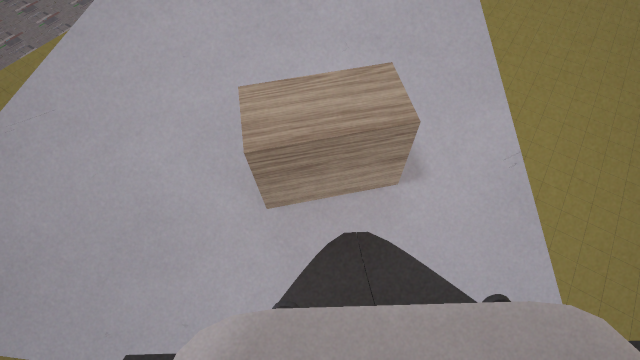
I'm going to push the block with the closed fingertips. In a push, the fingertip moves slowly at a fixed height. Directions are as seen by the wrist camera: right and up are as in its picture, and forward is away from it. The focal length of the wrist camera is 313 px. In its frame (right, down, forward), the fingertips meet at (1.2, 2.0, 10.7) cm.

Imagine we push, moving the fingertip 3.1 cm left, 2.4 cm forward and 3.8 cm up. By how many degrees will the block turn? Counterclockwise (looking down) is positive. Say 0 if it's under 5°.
-25

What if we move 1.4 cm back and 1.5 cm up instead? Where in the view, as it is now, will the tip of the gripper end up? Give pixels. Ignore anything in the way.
(361, 197)

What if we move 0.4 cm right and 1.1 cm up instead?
(368, 208)

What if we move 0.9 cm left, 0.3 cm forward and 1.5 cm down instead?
(327, 280)
